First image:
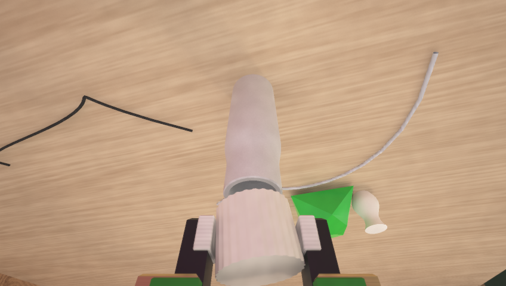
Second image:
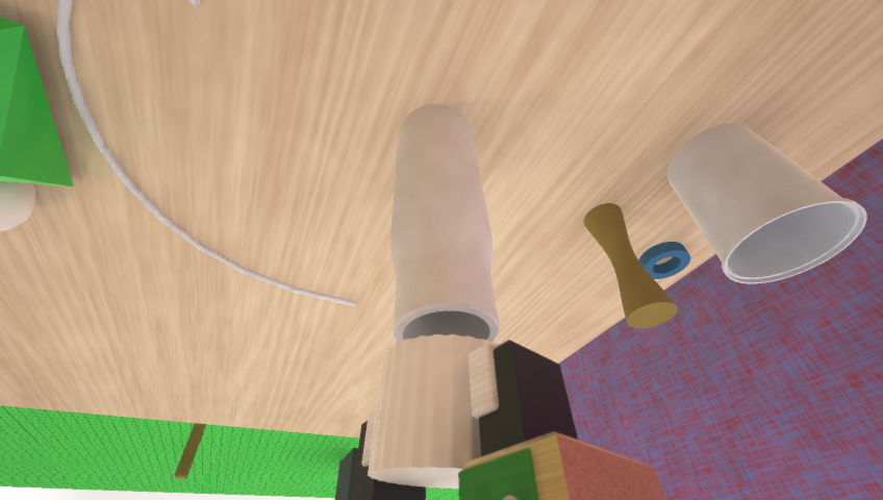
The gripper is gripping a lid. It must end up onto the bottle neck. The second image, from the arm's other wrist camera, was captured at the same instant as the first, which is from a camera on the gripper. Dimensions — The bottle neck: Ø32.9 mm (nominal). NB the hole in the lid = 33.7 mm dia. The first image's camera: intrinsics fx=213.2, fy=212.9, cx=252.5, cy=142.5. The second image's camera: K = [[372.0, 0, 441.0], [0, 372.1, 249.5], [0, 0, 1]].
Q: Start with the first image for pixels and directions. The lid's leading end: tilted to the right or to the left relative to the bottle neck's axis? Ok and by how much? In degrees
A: 7° left

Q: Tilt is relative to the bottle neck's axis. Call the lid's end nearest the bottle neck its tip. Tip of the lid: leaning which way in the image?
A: Left

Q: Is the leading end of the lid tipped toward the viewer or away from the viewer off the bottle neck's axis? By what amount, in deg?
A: 0°
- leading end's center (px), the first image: (252, 210)
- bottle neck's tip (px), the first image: (252, 195)
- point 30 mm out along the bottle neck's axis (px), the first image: (252, 252)
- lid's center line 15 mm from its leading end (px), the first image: (256, 238)
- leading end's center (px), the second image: (448, 362)
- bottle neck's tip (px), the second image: (446, 335)
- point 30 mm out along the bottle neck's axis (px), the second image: (452, 439)
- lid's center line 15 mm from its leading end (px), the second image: (447, 417)
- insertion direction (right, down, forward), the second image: [-0.04, -0.73, 0.68]
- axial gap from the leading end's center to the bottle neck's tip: 9.0 mm
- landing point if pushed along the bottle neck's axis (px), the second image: (446, 335)
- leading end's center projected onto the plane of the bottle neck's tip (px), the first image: (252, 195)
